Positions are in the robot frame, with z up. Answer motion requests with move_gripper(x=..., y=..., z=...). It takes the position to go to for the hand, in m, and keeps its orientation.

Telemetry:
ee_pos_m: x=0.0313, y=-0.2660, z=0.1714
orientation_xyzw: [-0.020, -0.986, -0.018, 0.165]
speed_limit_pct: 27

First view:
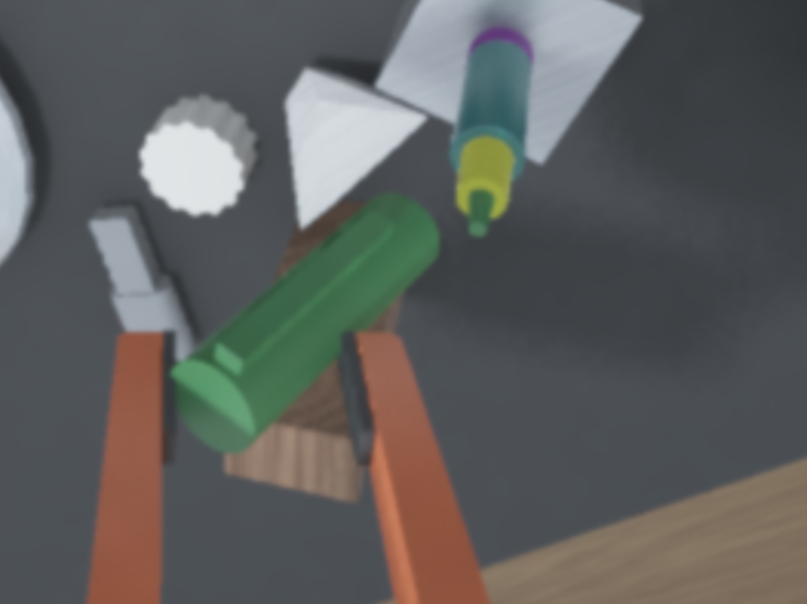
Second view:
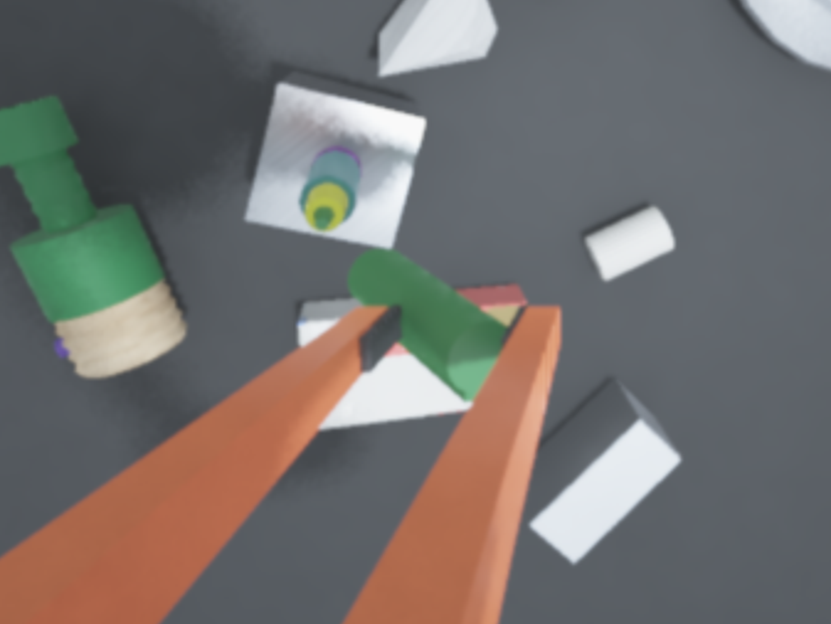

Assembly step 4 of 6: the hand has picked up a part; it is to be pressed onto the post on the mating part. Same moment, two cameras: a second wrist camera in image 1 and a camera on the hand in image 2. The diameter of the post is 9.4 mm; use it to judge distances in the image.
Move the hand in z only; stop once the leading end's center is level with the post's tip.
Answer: move_gripper(x=0.0313, y=-0.2660, z=0.1556)
